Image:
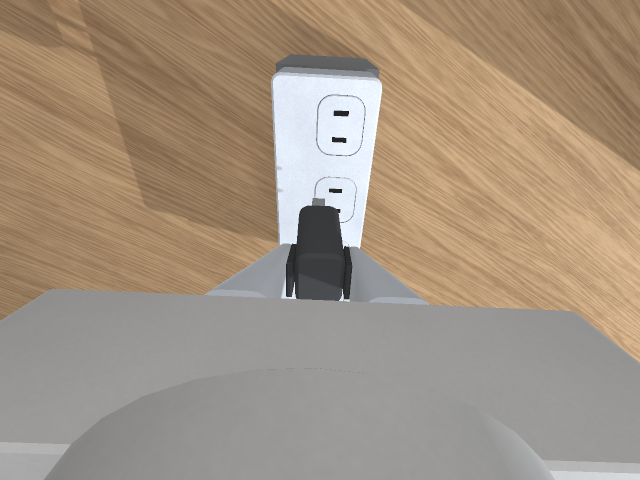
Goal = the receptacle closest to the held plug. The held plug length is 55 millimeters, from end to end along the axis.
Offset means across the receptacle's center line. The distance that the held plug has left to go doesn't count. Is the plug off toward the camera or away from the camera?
toward the camera
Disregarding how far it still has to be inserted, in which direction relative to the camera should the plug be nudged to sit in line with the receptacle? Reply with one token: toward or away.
away
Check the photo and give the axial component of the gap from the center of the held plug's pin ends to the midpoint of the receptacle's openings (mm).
16 mm
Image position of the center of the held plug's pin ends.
(318,210)
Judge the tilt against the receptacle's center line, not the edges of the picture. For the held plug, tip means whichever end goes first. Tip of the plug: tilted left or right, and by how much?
Left by 2°
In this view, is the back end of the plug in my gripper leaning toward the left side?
No
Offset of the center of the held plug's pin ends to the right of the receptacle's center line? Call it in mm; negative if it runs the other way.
-9
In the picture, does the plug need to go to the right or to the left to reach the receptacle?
It needs to go to the right.
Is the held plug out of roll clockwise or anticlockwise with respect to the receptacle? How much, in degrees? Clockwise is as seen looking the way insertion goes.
0 degrees
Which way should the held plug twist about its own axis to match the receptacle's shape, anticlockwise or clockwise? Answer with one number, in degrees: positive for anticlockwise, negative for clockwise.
0
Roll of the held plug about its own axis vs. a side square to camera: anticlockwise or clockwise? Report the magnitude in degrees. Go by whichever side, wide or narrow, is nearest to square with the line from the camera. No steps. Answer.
clockwise, 3 degrees
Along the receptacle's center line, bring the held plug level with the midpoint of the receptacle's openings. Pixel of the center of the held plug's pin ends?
(319,196)
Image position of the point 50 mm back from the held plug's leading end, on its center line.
(319,273)
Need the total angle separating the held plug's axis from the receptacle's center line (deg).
2 degrees
